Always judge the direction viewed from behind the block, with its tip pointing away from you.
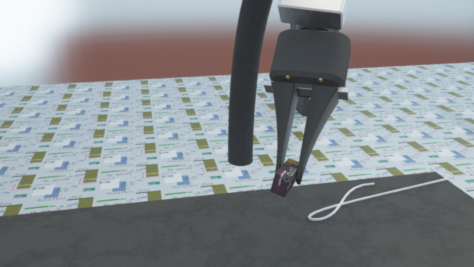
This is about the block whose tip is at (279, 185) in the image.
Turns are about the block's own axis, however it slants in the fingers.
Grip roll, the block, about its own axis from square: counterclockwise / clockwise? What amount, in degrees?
12° counterclockwise
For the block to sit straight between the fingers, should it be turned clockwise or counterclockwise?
Clockwise
